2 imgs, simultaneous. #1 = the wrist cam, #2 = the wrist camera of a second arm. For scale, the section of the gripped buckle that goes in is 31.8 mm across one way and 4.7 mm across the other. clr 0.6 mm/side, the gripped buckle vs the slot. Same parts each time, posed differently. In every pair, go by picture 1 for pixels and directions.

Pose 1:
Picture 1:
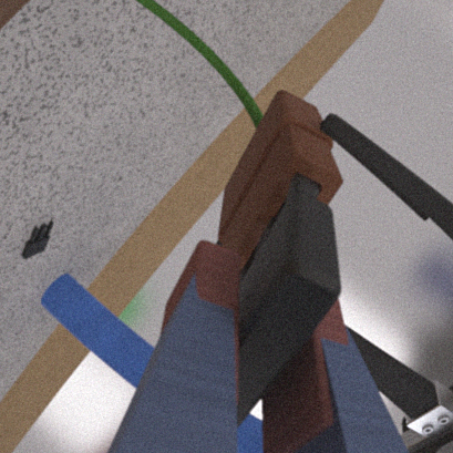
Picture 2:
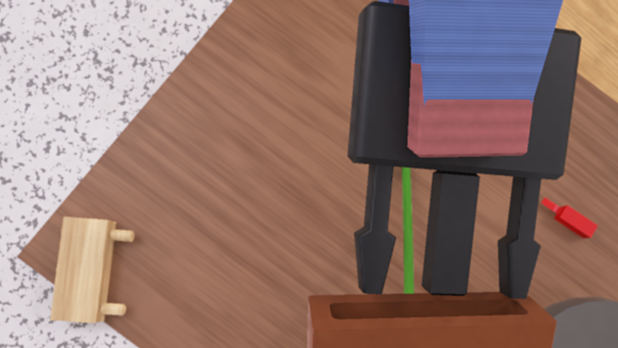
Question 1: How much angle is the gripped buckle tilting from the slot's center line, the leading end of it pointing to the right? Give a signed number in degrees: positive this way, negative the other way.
6
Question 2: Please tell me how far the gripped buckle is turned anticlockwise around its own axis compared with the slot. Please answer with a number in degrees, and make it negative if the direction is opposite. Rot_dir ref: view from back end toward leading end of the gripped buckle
2

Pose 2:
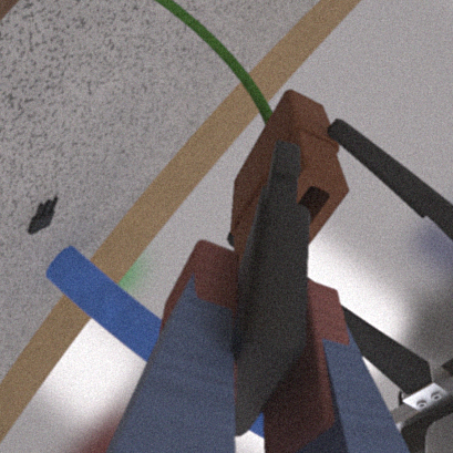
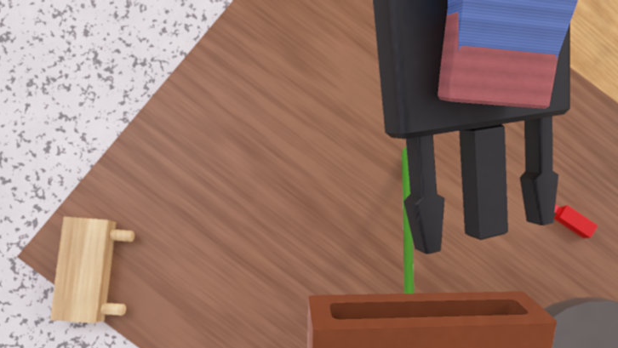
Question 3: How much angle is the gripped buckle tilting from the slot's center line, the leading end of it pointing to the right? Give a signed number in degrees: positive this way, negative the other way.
7
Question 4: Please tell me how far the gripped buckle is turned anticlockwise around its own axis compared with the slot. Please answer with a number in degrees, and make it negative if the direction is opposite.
14

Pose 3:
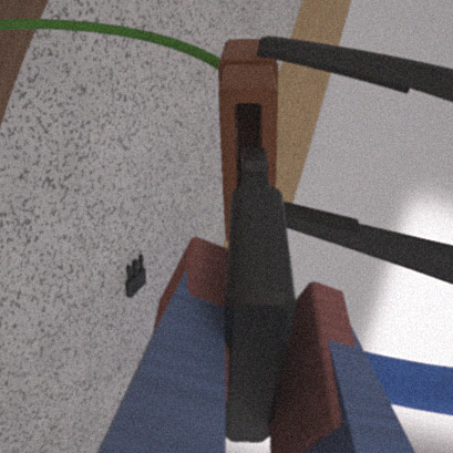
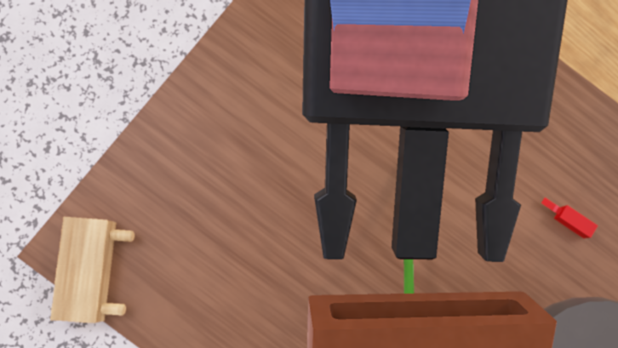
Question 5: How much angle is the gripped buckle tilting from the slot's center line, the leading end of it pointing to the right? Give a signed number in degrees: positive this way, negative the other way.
0
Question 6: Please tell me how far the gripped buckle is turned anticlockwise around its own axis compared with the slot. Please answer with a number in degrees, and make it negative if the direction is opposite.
-4

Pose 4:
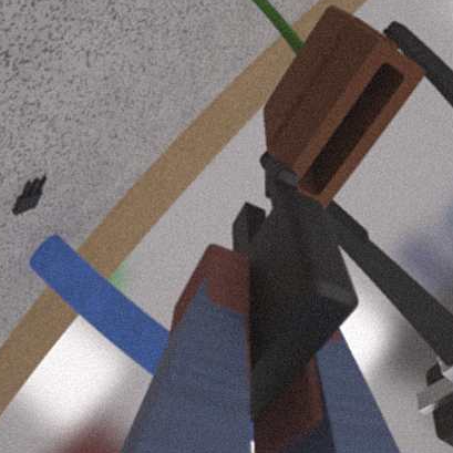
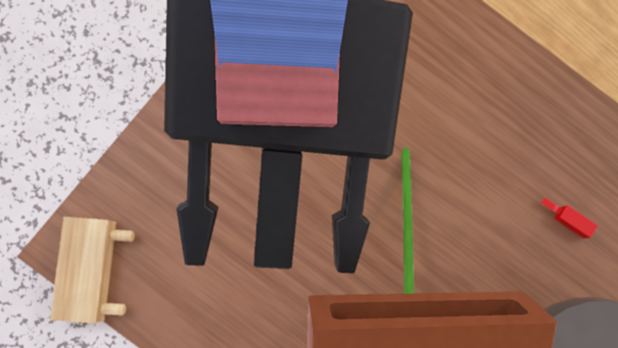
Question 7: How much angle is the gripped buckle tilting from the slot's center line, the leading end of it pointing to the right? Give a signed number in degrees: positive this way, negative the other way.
-3
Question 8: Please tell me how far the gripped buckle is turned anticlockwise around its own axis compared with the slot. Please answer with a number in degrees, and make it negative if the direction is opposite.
2
